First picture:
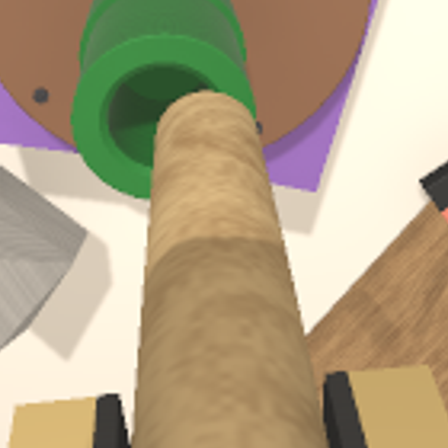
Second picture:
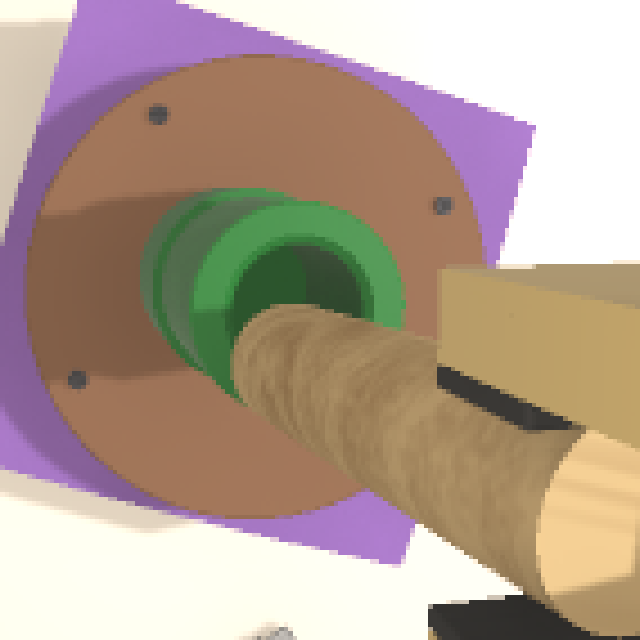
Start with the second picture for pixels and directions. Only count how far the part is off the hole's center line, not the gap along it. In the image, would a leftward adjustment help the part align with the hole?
No

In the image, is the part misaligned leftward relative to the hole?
Yes

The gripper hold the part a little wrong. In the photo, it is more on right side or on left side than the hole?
Left side

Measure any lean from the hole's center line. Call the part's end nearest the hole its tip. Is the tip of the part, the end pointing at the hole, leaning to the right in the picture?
No

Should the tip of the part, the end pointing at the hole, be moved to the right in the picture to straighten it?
Yes

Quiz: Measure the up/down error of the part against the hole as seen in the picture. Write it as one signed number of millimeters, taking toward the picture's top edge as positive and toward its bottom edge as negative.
-8.3 mm

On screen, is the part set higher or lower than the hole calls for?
lower

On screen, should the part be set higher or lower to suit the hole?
higher
